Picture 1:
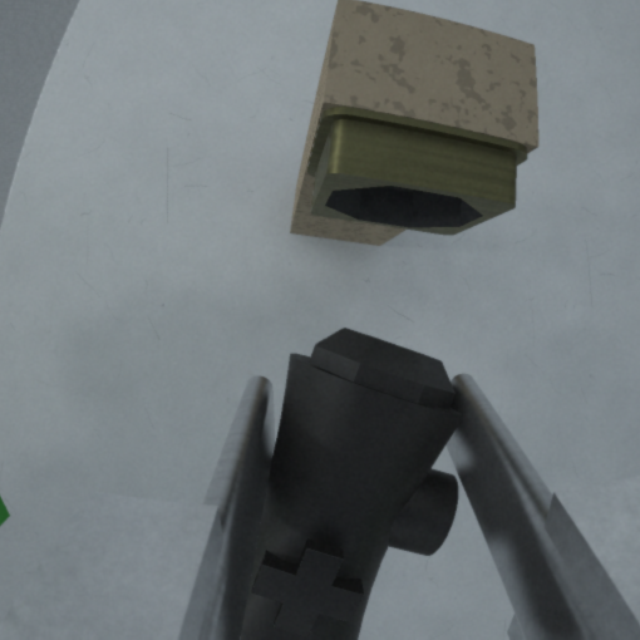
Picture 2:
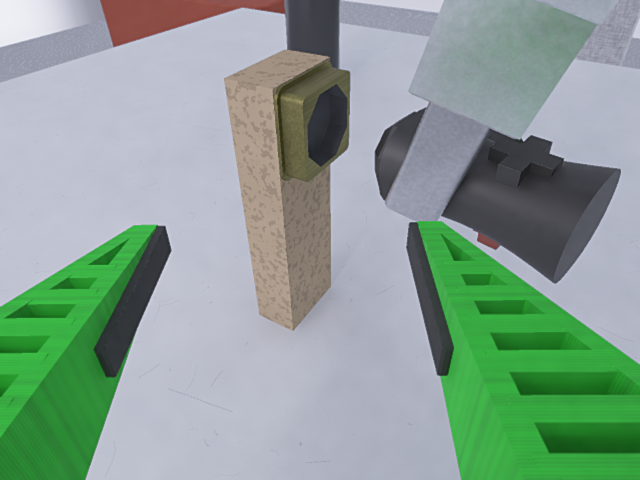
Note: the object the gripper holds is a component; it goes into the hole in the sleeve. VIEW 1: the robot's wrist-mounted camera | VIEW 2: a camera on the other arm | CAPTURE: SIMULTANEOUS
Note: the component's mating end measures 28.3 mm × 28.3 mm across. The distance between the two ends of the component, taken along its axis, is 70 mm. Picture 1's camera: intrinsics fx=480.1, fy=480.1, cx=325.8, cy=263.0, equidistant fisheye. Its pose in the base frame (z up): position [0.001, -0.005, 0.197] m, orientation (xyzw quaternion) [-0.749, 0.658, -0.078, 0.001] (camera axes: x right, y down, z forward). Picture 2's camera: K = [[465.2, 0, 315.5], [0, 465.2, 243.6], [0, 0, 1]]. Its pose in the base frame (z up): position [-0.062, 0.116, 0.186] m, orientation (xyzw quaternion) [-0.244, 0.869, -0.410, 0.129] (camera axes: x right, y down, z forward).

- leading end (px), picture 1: (391, 343)
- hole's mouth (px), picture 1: (402, 210)
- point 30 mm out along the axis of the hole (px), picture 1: (385, 363)
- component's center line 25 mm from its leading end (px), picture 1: (348, 460)
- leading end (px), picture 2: (391, 148)
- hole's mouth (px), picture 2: (328, 126)
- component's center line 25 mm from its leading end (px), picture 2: (450, 172)
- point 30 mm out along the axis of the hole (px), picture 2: (400, 144)
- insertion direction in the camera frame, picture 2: [-0.85, -0.32, 0.43]
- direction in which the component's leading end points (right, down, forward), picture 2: [-0.71, -0.44, 0.56]
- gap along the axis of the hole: 26.3 mm
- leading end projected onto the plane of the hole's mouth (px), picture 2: (330, 133)
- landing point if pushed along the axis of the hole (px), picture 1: (404, 214)
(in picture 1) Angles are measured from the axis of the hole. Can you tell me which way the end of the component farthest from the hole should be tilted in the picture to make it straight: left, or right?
Right
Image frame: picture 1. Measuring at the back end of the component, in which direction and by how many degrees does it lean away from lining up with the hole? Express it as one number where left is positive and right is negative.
+13°
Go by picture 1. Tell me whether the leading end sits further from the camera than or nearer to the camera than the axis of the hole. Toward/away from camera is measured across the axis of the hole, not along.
further
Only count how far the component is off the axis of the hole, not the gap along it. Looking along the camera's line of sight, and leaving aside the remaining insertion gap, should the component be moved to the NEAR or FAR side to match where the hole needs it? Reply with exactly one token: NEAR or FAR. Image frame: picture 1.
NEAR
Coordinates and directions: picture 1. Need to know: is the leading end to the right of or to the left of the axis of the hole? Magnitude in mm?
0.5 mm right
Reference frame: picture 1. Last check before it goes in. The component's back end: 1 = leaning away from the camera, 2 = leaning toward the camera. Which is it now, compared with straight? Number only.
2
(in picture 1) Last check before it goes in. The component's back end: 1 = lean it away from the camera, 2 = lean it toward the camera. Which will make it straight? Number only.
1
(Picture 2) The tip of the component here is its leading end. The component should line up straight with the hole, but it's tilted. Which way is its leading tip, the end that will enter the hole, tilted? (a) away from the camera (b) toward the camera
a
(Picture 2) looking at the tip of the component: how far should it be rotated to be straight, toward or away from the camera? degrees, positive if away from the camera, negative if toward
-11°
